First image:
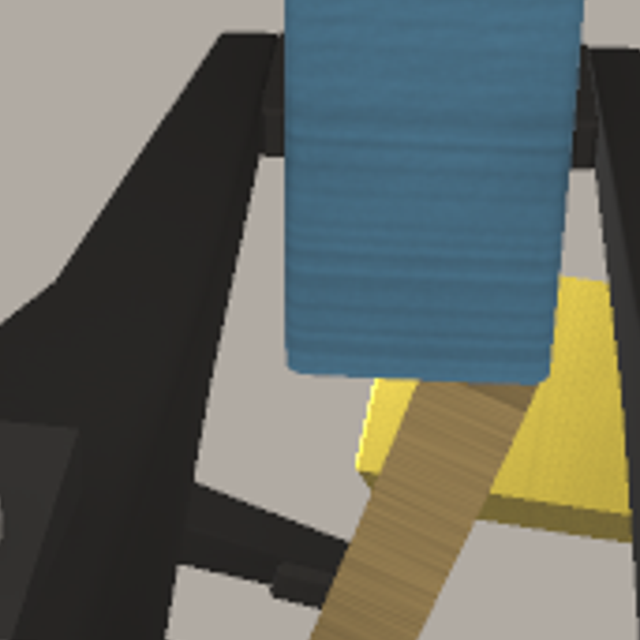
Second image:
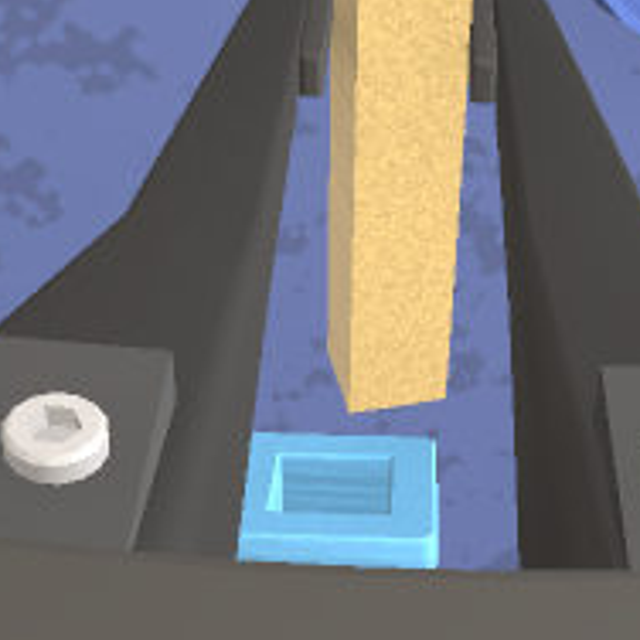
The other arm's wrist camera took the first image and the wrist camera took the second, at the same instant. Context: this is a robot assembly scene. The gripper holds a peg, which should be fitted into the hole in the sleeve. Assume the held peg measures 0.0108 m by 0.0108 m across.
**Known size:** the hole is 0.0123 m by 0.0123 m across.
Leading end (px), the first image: (488, 363)
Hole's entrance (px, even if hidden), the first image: (420, 308)
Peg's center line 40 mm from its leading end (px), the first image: (371, 622)
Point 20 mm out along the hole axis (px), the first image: (412, 472)
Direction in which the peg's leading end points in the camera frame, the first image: [0.28, -0.88, -0.39]
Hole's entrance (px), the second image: (332, 482)
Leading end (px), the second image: (385, 376)
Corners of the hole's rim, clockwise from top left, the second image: (281, 453), (389, 456), (387, 512), (271, 508)
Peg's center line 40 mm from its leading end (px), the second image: (397, 68)
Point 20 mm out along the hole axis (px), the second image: (331, 320)
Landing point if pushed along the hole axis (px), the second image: (384, 453)
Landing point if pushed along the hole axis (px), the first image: (495, 278)
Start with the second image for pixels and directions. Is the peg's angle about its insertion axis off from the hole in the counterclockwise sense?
Yes.
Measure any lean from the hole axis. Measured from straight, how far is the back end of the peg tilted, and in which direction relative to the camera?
15.4°, toward the camera
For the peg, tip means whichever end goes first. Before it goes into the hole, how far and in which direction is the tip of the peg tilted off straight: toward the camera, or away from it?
15.4° away from the camera
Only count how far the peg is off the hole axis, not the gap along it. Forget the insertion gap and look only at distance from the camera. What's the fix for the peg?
Move it toward the camera.
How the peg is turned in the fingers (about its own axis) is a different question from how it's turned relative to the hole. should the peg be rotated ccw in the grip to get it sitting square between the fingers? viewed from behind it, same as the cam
no
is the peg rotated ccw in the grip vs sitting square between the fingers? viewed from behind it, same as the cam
yes
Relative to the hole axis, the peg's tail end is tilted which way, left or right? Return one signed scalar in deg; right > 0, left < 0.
0.9
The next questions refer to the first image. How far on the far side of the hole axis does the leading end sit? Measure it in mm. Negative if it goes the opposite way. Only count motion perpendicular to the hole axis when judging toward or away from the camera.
5.7
